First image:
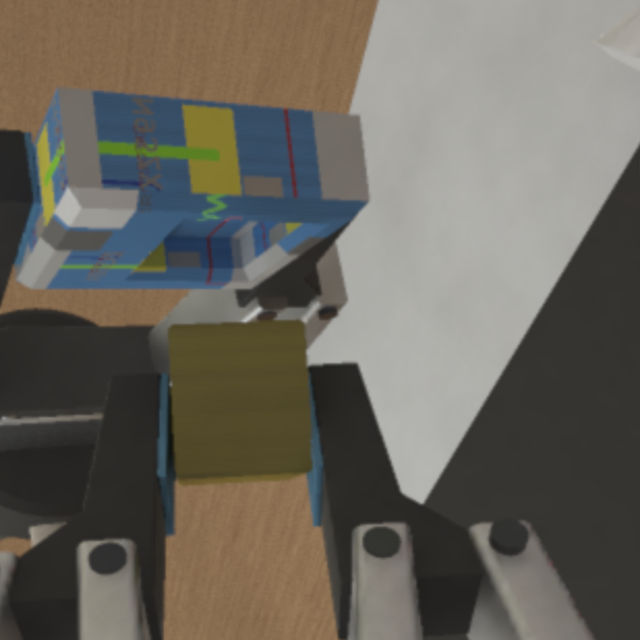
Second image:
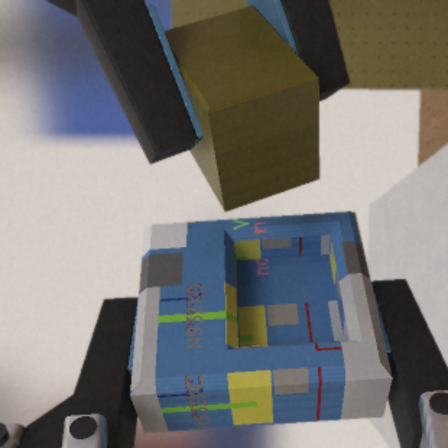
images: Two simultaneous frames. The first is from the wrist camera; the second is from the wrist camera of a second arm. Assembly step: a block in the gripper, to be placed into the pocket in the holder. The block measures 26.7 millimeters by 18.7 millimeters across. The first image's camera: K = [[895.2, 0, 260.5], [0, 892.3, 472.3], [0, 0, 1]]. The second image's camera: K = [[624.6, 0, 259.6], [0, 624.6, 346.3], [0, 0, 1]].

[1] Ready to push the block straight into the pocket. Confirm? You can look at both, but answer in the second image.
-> No. Tilt the block's rear end 3 deg right, pivoting on its leading end. Turn it 19 deg clockwise, as seen from its rear end. Shift the block 7 mm right and 16 mm closer to the camera. Then push it straight in.
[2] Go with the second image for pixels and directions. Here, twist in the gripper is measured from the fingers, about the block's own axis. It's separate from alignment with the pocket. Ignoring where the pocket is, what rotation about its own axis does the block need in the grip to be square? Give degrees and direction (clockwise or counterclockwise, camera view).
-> 3° counterclockwise
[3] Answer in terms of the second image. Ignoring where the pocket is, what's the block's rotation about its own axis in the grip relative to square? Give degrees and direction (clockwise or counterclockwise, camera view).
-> 3° clockwise
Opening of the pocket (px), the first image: (220, 254)
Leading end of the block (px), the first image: (231, 340)
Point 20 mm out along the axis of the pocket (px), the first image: (233, 369)
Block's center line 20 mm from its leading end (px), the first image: (239, 471)
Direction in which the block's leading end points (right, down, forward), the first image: [-0.06, -1.00, 0.04]
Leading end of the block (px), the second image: (246, 157)
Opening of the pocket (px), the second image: (287, 280)
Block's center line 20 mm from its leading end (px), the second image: (233, 58)
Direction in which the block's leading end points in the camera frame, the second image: [0.09, 0.58, 0.81]
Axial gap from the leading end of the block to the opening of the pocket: 18 mm
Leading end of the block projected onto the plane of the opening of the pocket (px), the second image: (250, 228)
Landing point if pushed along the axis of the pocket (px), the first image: (218, 221)
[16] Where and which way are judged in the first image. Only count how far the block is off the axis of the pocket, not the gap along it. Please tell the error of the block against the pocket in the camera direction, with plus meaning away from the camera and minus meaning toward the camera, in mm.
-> -17 mm
